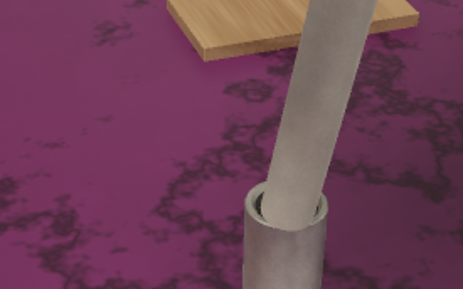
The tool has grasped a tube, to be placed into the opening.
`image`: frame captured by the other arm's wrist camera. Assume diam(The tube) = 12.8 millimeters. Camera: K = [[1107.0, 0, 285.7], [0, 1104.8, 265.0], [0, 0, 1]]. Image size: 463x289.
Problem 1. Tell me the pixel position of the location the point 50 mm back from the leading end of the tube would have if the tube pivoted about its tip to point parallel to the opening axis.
[299, 18]
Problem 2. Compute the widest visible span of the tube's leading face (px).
54 px
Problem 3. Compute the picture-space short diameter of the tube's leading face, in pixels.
38 px
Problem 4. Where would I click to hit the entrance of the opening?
[286, 202]
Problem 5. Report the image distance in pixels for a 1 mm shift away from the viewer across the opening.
2.5
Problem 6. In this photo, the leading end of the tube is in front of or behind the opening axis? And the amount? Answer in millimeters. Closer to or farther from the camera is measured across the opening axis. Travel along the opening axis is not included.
In front, 5.4 mm
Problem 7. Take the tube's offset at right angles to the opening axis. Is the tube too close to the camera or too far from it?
Too close
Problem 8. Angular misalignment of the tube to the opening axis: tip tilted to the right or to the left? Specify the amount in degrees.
Left, 8°
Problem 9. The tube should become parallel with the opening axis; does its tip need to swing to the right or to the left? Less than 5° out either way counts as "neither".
Right
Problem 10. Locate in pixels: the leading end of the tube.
[287, 210]
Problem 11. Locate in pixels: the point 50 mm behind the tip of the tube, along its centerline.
[332, 42]
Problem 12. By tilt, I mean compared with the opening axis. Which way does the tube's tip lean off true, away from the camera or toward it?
Away
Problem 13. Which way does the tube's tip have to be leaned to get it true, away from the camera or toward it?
Toward
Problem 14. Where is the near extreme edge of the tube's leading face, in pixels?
[285, 230]
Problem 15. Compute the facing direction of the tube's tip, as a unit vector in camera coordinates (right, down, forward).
[-0.18, 0.65, 0.74]
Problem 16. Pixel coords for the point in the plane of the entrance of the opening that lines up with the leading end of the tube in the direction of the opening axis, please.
[287, 215]
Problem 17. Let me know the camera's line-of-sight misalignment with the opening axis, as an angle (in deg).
53°
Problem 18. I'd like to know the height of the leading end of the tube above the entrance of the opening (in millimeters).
1.4 mm
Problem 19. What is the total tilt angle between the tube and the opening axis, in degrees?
12°
